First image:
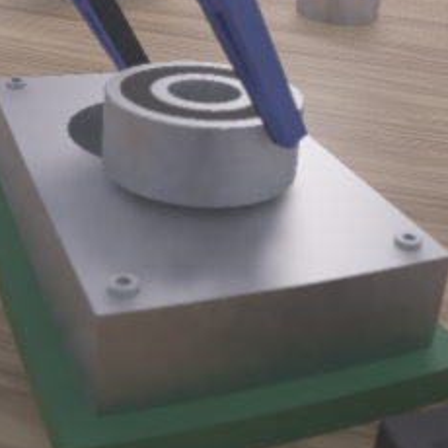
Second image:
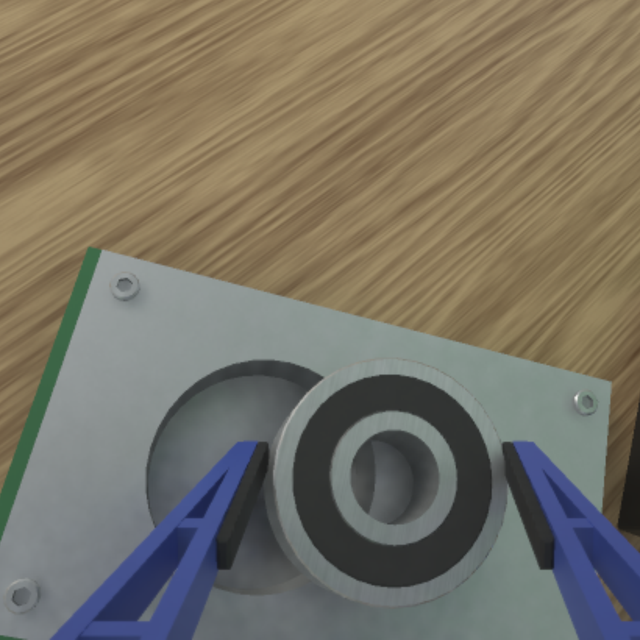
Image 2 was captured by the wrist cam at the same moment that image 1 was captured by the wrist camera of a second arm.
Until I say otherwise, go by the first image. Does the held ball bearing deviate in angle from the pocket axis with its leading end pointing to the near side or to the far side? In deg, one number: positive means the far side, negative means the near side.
-1

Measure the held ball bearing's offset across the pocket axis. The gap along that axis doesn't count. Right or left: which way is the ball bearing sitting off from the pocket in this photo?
right

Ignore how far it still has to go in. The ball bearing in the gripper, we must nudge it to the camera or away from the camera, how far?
Away from the camera, 16 mm.

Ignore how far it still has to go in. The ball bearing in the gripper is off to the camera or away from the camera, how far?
To the camera, 16 mm.

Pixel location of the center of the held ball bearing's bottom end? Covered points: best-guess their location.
(199, 163)

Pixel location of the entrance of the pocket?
(158, 130)

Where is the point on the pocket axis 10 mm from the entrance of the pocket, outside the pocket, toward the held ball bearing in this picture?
(161, 84)

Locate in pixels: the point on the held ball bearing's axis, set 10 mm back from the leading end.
(202, 114)

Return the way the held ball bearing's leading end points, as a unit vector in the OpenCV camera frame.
[-0.08, 0.97, 0.25]

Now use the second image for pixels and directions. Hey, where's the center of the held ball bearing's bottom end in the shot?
(373, 482)

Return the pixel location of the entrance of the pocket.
(265, 472)

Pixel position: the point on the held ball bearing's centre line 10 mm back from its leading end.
(388, 478)

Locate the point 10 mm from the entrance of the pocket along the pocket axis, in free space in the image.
(272, 467)

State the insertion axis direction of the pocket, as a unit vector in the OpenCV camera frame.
[-0.26, 0.31, 0.92]

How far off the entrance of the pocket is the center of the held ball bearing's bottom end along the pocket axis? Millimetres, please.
1 mm

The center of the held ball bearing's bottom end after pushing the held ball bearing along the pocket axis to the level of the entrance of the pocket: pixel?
(373, 482)

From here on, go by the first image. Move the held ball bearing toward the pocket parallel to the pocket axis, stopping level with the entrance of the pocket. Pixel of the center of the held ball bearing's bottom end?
(199, 166)
